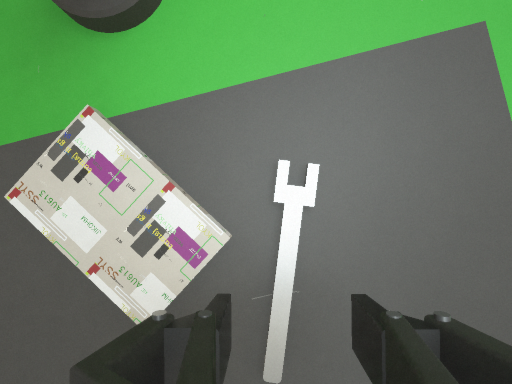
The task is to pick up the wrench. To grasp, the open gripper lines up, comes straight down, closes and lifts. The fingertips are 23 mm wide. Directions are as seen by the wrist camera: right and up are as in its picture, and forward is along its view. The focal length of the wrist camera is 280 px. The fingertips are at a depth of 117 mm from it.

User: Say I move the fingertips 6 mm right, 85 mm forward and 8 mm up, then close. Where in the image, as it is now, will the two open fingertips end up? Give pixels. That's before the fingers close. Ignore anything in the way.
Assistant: (250, 255) and (319, 255)

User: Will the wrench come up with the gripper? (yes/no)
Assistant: yes
